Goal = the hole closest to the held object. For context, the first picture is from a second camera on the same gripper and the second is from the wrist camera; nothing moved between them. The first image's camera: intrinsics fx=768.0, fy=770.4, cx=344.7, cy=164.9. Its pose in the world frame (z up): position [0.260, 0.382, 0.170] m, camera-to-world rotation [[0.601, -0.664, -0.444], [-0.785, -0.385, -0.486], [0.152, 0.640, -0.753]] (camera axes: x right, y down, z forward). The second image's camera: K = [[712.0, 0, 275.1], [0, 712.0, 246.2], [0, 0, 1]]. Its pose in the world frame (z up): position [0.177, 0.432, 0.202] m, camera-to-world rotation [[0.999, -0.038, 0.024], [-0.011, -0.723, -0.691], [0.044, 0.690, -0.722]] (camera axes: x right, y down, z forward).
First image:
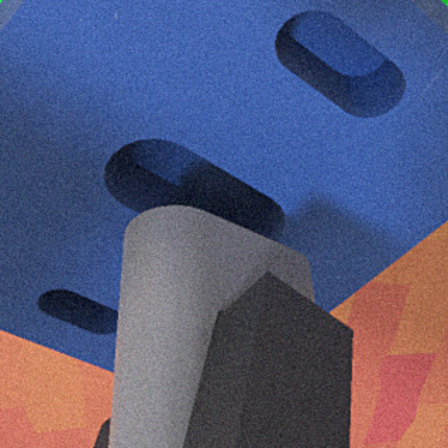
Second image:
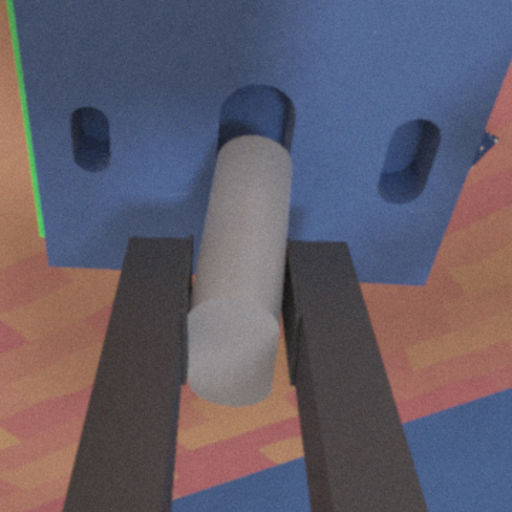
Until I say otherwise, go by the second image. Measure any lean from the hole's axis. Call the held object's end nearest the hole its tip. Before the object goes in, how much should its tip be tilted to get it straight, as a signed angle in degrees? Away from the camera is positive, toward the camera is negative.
+4°
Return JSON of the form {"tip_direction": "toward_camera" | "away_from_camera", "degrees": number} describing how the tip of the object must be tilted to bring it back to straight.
{"tip_direction": "away_from_camera", "degrees": 4}
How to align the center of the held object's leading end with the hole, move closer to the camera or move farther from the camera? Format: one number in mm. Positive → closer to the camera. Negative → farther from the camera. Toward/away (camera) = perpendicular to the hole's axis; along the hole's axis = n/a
5
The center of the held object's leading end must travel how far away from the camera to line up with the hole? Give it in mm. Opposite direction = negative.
-5
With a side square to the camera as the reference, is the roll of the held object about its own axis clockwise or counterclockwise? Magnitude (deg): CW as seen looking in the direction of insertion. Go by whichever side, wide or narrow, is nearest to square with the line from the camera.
counterclockwise, 3°
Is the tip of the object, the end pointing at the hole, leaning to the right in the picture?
Yes
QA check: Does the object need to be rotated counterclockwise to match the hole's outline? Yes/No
No
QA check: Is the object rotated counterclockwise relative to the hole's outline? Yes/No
Yes
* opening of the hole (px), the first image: (199, 202)
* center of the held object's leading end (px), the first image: (222, 255)
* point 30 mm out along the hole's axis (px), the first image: (201, 333)
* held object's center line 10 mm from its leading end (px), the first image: (223, 304)
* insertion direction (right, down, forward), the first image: [-0.15, -0.64, 0.75]
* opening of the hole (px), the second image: (253, 152)
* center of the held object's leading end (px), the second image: (252, 197)
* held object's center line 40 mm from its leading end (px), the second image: (233, 340)
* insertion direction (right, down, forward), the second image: [-0.04, -0.69, 0.72]
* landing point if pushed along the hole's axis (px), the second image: (251, 169)
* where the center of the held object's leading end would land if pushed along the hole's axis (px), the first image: (220, 214)
